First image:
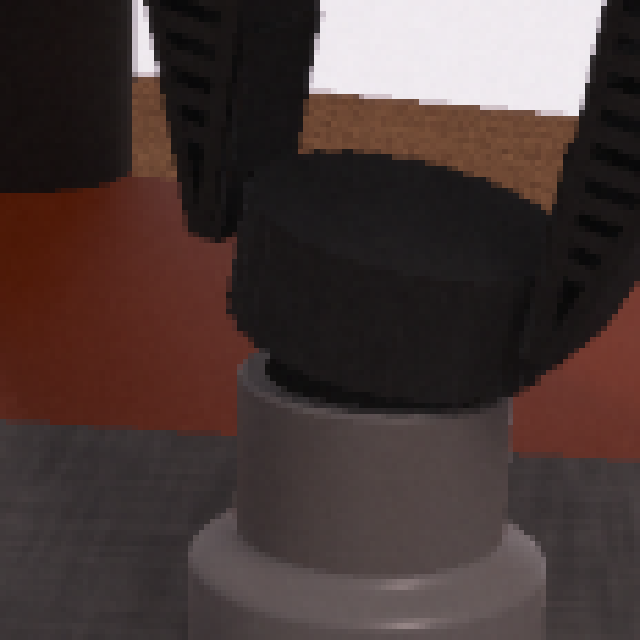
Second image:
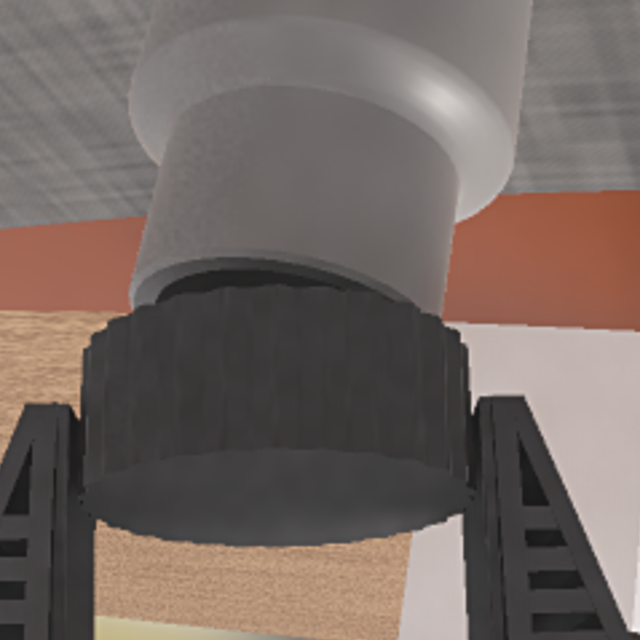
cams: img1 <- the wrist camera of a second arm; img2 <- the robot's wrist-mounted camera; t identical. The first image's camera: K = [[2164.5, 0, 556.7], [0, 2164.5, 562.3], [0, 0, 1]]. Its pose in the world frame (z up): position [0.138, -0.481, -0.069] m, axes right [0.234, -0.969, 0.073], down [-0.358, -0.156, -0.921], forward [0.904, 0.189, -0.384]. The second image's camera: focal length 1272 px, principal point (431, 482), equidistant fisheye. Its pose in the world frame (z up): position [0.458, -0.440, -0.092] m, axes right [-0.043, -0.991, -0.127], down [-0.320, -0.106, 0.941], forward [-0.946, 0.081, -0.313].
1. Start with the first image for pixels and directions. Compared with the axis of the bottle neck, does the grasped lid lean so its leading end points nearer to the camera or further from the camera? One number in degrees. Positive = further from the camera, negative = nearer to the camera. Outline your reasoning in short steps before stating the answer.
If it were straight, the grasped lid would be seen about 73° from end-on
It's seen about 67° from end-on
Its back end leans 73 - 67 = 6° nearer to the camera, so its leading end points further from the camera
Answer: 6
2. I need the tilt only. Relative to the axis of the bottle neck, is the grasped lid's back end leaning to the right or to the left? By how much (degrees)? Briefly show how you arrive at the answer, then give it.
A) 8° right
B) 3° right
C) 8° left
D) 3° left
Leading end at (389, 329)
10 mm back along its center line: (407, 243)
If it were straight, that would be at (393, 238)
The difference has a component of 13.4 px to the right
At about 9.5 px/mm, that's 13.4 / 9.5 = 1.4 mm
Its back end leans asin(1.4 / 10) = 8° that way, so its leading end points to the left
Answer: A
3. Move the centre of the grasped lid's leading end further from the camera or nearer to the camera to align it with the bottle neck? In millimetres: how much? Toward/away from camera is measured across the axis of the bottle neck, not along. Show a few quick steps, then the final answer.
The first image: leading end at (389, 329), bottle neck at (377, 371)
The second image: leading end at (275, 363), bottle neck at (281, 330)
Let g be the gap along the axis, d the offset away from the first image's camera, and s the offset to the right in the first image
s ≈ 1.1 mm
In the first image it looks 4.7 mm out along the axis: 0.95 g + 0.31 d = 4.7
In the second image it looks 3.0 mm out along the axis: 0.91 g - 0.35 d - 0.2 s = 3.0
Solving: g = 4.3 mm, d = 2.0 mm
Answer: 2.0 mm nearer
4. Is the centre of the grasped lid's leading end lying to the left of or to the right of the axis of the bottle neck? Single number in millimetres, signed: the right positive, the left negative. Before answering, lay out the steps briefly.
Leading end at (389, 329), bottle neck at (377, 371)
Gap along the axis ≈ 4.3 mm
Pushed straight on, it lands at (388, 367)
Its miss has a component of 10.7 px to the right
Scale that way ≈ 9.3 px/mm
Offset = 10.7 / 9.3 = 1.2 mm
Answer: 1.2
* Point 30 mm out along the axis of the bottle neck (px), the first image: (389, 91)
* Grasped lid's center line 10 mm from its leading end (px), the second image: (276, 468)
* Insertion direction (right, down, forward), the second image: [0.13, -0.94, 0.31]
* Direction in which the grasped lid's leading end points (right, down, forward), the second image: [-0.04, -0.97, 0.26]
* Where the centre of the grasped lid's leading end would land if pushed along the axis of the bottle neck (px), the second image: (283, 321)
